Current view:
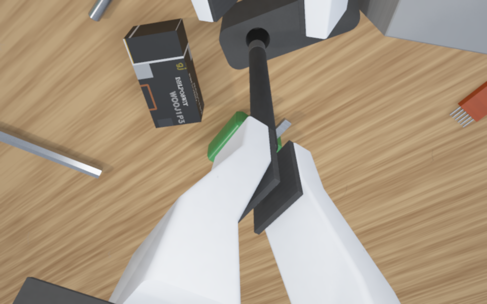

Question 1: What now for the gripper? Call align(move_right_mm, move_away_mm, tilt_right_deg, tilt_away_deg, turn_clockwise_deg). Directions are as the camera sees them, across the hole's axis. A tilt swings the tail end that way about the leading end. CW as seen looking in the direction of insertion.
align(0.9, -1.0, 0, 0, 0)
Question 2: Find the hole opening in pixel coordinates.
x=257, y=39
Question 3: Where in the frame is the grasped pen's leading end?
x=256, y=47
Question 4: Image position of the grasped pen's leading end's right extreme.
x=263, y=46
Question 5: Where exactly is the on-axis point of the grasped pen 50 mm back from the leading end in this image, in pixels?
x=260, y=91
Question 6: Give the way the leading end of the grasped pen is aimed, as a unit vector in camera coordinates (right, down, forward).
[0.00, -0.60, 0.80]
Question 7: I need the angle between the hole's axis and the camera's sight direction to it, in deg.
19 deg
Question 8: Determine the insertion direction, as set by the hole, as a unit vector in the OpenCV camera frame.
[0.00, -0.60, 0.80]
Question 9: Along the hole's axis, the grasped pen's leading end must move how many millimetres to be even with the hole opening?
8.1 mm
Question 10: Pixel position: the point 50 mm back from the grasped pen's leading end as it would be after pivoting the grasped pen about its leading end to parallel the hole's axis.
x=260, y=91
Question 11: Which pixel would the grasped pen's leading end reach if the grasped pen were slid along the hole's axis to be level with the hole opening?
x=256, y=41
